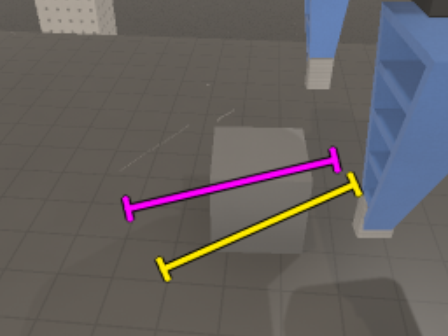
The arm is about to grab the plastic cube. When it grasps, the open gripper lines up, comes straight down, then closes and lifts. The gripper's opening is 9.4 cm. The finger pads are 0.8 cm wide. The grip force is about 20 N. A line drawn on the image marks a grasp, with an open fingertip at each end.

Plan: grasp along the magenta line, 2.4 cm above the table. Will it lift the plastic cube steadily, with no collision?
Yes
